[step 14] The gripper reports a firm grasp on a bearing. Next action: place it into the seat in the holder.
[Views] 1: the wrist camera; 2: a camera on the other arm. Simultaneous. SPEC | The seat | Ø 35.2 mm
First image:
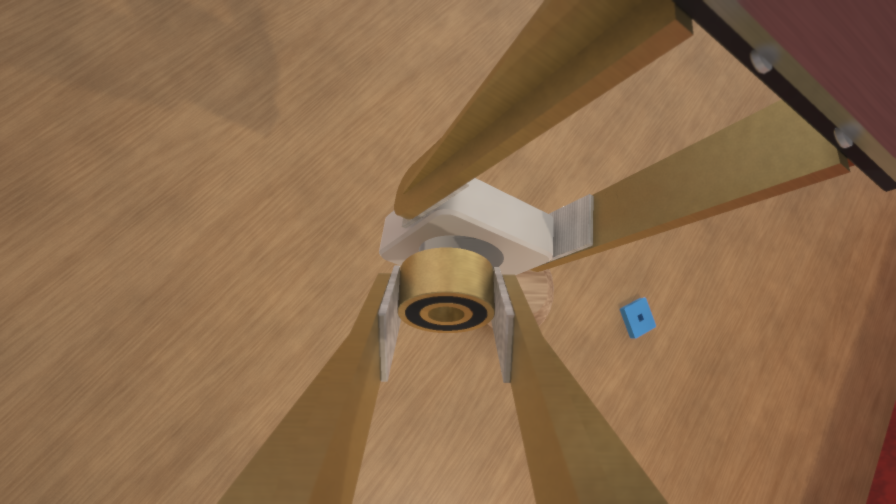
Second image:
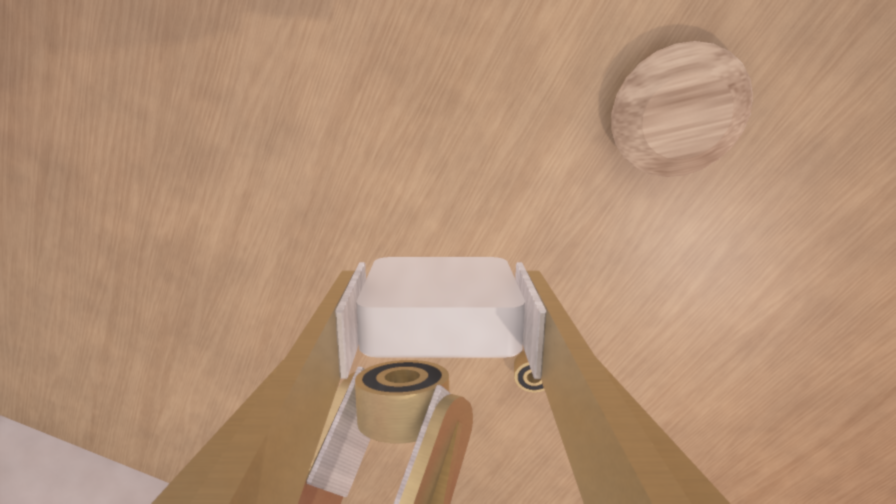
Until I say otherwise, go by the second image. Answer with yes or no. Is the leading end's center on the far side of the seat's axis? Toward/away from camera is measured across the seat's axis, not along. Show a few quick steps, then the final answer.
The second image: leading end at [402, 376], seat at [436, 325]
The first image: leading end at [446, 272], seat at [461, 255]
Let g be the gap along the axis, d the offset away from the second image's camera, and s the offset to the right in the second image
s ≈ -13.0 mm
In the second image it looks 18.3 mm out along the axis: 0.91 g - 0.41 d - 0.02 s = 18.3
In the first image it looks 6.7 mm out along the axis: 0.9 g + 0.35 d + 0.25 s = 6.7
Solving: g = 15.1 mm, d = -10.4 mm
=> No
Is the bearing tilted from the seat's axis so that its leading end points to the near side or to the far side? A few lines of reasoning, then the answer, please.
Leading end at [402, 376]
10 mm back along its center line: [403, 402]
If it were straight, that would be at [402, 400]
The difference has a component of 2.3 px to the near side
At about 1.53 px/mm, that's 2.3 / 1.53 = 1.5 mm
Its tail end leans asin(1.5 / 10) = 9° that way, so its leading end points to the far side
=> Far side
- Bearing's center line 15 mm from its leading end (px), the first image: [446, 309]
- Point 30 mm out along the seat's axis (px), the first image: [453, 325]
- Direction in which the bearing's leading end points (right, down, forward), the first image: [0.02, -0.85, 0.52]
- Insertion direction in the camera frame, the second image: [0.00, -0.96, -0.28]
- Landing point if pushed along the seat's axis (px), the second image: [401, 338]
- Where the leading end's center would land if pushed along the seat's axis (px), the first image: [451, 236]
